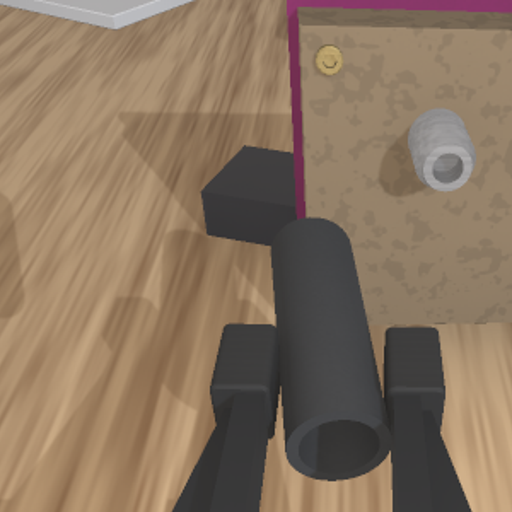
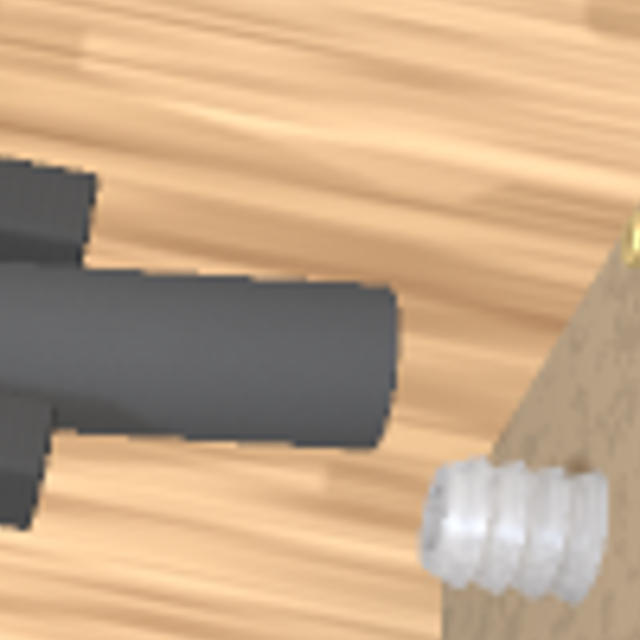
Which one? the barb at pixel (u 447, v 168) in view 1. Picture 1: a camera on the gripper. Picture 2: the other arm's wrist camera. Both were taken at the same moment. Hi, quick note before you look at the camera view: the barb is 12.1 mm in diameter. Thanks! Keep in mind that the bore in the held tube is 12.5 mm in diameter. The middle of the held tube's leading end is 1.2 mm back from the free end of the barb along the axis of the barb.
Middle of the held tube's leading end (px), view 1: (311, 252)
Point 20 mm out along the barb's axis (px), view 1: (466, 221)
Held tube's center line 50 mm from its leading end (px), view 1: (337, 437)
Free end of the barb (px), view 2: (434, 517)
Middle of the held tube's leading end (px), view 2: (381, 368)
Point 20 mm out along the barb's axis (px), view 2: (214, 487)
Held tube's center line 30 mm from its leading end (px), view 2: (79, 350)
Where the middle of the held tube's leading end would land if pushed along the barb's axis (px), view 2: (393, 370)
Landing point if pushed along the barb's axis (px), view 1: (311, 248)
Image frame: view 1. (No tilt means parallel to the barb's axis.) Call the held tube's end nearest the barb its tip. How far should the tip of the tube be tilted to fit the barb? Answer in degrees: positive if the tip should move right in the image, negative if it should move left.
+3°
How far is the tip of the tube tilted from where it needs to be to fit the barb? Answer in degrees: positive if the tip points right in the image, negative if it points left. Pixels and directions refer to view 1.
-3°
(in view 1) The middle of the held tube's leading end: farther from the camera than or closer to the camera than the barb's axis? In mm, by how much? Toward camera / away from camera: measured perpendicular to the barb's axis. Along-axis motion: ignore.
Farther, 11.7 mm
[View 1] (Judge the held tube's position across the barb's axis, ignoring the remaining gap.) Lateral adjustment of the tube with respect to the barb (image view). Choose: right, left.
Right
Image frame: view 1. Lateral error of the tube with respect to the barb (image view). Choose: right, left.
Left
